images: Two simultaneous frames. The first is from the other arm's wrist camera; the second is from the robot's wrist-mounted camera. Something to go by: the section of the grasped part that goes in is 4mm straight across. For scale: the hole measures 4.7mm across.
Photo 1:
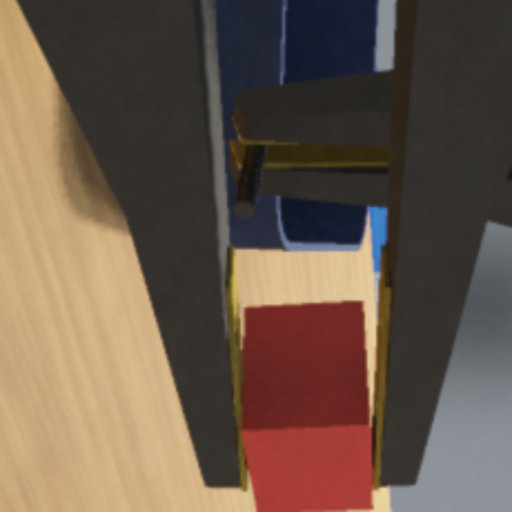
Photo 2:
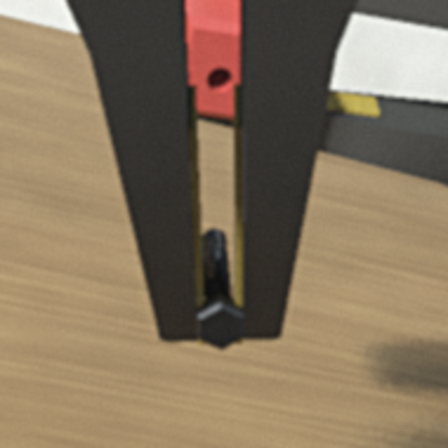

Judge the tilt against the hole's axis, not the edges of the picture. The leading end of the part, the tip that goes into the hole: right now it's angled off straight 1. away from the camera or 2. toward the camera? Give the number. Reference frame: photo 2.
1
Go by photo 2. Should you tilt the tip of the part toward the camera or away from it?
toward
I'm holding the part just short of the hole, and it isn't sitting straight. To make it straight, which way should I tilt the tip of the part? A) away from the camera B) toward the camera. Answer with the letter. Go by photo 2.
B
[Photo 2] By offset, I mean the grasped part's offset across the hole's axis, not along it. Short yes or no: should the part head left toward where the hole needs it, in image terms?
No
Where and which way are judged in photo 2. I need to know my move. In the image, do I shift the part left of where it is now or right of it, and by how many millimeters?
Right of it, 8.4 mm
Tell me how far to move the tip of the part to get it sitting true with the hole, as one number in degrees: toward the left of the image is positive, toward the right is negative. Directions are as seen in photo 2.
4°
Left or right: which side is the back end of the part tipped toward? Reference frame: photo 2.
Left
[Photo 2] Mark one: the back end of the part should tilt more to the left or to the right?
right
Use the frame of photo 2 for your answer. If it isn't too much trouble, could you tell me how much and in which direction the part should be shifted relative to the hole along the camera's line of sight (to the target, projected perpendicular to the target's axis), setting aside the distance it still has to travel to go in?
7.2 mm toward the camera
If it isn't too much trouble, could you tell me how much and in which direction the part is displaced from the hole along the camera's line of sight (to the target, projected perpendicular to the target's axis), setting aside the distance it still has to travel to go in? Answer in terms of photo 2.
7.2 mm away from the camera
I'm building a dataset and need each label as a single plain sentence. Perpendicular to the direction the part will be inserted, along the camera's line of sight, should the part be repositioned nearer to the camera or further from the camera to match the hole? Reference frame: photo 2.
It should be repositioned nearer to the camera.
